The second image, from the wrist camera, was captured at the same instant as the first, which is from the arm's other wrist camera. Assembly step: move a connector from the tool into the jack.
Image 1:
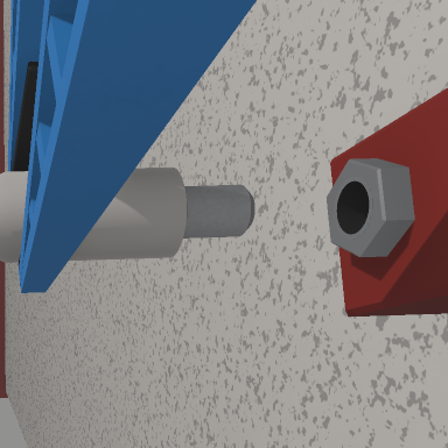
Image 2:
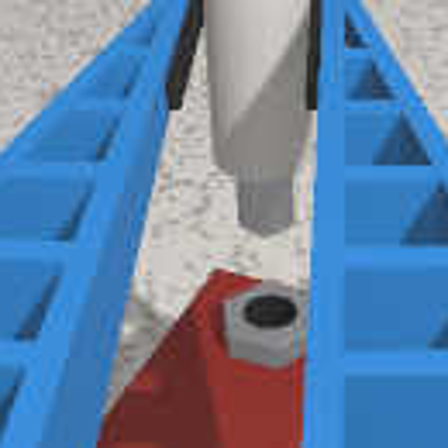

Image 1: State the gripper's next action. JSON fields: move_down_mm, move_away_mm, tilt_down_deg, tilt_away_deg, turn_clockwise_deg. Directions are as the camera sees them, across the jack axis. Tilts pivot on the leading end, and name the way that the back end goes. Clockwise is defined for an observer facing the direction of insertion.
{"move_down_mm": 0.1, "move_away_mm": -0.1, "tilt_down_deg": 0, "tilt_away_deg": 0, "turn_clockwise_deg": 0}
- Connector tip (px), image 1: (246, 210)
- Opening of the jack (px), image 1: (352, 207)
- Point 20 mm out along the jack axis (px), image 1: (243, 211)
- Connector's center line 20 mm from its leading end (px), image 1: (136, 213)
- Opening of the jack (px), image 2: (270, 311)
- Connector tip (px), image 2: (266, 224)
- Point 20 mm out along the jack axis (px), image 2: (265, 221)
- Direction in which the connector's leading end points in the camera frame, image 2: [0.00, 0.91, 0.42]
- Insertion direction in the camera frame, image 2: [0.00, 0.91, 0.42]
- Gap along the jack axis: 19.4 mm
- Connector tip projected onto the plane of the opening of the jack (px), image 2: (270, 312)
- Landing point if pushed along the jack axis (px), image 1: (352, 207)
